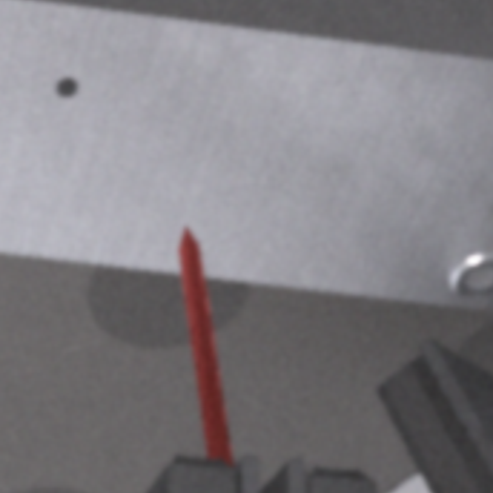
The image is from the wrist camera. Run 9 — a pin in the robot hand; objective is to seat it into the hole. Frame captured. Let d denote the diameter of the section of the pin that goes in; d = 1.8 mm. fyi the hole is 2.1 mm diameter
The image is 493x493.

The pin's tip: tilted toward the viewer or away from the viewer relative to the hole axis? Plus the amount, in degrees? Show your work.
If it were straight, the pin would be seen about 40° from end-on
It's seen about 40° from end-on
Its tail end leans 40 - 40 = 0°
So: 0°
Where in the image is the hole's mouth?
(67, 87)
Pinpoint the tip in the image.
(186, 227)
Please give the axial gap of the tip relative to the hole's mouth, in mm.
21.3
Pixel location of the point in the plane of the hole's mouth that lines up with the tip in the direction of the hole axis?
(164, 80)
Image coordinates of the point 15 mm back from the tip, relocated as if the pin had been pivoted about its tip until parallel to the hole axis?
(204, 352)
